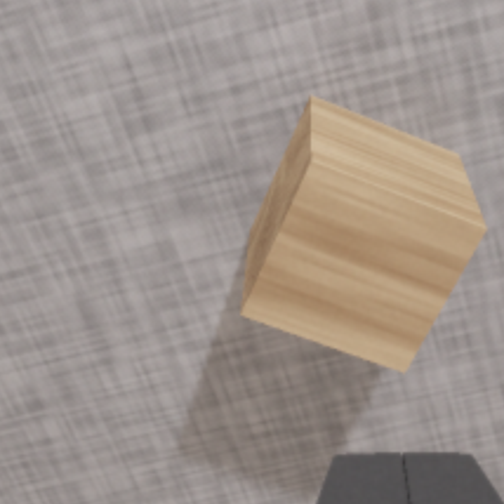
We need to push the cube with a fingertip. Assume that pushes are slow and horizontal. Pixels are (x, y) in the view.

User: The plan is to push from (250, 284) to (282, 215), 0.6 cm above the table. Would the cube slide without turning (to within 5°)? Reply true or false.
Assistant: false
